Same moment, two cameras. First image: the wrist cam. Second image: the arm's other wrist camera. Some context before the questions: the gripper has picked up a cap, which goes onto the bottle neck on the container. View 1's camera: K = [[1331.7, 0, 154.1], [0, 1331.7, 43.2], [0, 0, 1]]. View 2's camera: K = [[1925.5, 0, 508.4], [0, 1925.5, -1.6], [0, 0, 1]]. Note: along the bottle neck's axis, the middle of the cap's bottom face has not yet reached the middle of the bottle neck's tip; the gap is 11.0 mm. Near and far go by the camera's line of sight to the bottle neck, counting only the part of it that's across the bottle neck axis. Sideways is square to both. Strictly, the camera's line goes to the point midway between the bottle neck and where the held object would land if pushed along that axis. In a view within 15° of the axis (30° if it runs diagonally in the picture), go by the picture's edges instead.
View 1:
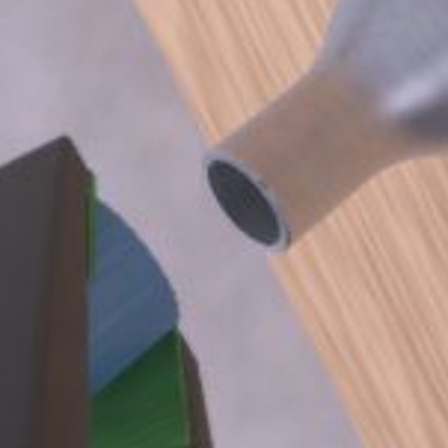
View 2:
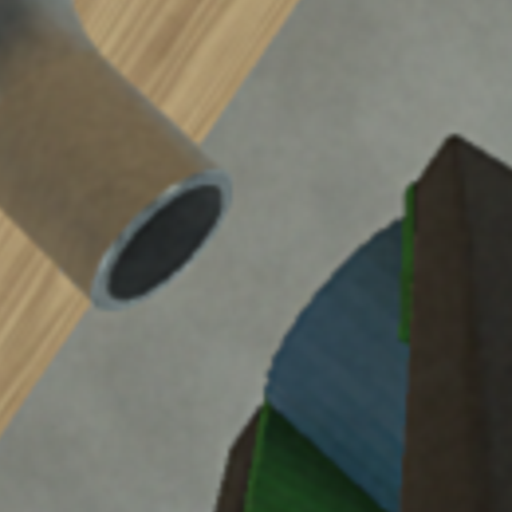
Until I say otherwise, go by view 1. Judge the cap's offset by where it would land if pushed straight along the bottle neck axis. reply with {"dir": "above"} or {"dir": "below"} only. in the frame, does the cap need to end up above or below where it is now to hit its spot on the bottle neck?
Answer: {"dir": "below"}

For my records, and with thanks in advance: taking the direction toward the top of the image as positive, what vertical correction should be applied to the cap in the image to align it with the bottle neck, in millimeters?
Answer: -3.7 mm

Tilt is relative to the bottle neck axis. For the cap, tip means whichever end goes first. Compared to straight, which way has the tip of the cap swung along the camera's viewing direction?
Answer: Toward the camera

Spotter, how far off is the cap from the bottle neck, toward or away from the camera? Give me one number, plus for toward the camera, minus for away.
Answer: -11.3 mm

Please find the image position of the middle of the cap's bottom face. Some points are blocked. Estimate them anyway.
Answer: [122, 257]

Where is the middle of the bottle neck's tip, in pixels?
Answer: [243, 203]

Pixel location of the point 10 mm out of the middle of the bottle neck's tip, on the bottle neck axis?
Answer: [176, 257]

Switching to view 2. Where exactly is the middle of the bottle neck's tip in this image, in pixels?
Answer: [166, 243]

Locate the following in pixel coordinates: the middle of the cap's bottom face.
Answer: [352, 307]

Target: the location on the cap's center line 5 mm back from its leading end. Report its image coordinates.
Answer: [398, 347]

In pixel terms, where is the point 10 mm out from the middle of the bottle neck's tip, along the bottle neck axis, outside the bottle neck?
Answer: [256, 330]

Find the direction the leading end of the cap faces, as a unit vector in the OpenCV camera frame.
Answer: [-0.74, -0.58, 0.33]

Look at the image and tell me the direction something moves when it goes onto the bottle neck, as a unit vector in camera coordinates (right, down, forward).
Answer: [-0.72, -0.60, 0.34]

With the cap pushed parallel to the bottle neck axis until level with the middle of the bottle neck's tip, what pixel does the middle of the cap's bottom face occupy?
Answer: [258, 217]

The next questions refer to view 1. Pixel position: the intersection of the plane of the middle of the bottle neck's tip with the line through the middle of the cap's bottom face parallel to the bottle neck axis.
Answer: [192, 201]

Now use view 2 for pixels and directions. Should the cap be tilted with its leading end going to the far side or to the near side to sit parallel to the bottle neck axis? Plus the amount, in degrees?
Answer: far side, 0.4°
